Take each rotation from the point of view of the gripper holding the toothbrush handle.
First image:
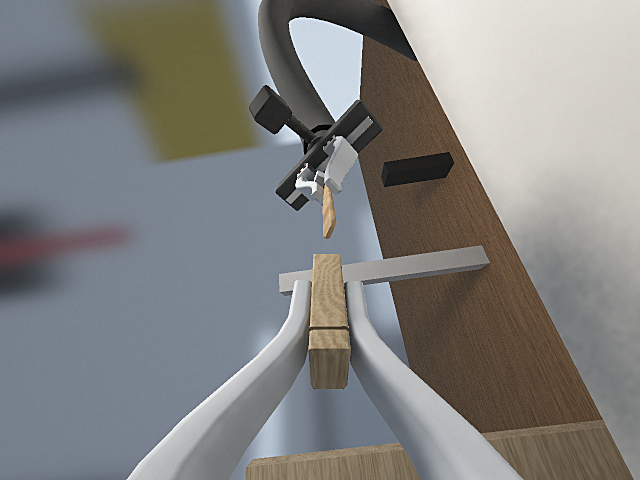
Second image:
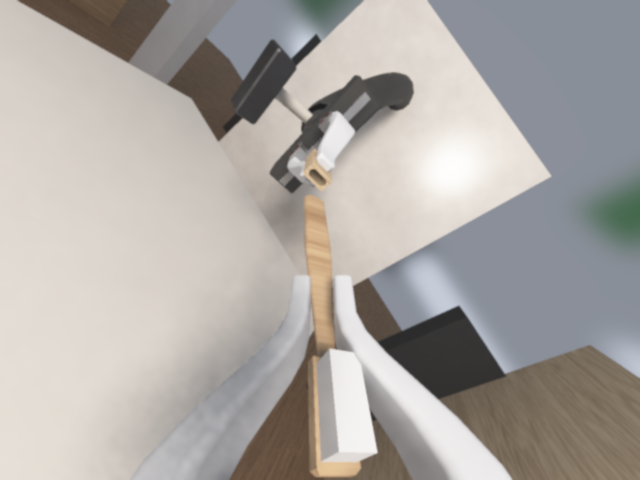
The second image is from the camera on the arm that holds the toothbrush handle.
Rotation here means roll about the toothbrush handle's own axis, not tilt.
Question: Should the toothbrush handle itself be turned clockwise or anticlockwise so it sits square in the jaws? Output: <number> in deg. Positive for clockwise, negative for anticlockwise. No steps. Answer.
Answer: -24
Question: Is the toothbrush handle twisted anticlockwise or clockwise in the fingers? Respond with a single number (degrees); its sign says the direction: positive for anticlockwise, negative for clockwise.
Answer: -24
